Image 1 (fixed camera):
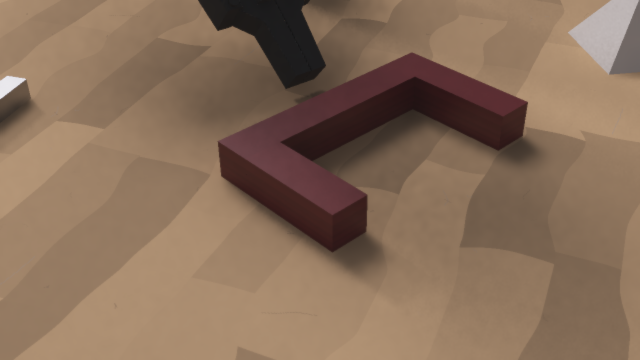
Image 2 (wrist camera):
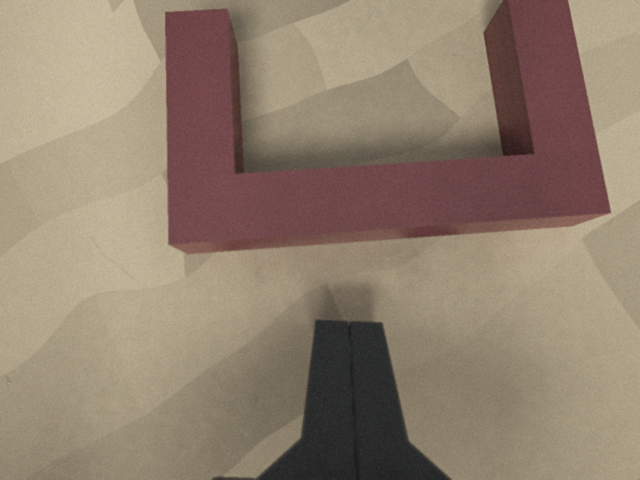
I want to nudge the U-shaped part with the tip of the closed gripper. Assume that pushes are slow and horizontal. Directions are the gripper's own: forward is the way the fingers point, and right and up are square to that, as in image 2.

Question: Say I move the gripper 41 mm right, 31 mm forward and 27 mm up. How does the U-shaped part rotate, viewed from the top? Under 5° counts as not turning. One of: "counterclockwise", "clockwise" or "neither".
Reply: counterclockwise
